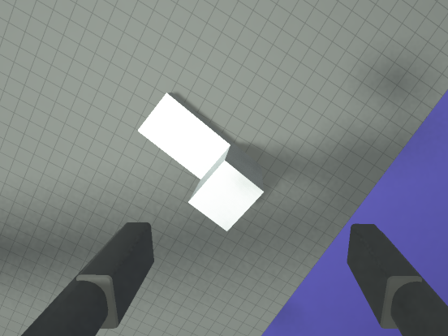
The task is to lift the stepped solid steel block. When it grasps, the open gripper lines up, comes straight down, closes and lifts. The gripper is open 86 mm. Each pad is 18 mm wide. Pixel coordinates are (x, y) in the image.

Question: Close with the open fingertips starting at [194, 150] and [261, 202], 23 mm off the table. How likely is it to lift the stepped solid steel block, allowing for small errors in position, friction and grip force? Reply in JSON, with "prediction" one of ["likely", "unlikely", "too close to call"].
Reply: {"prediction": "likely"}
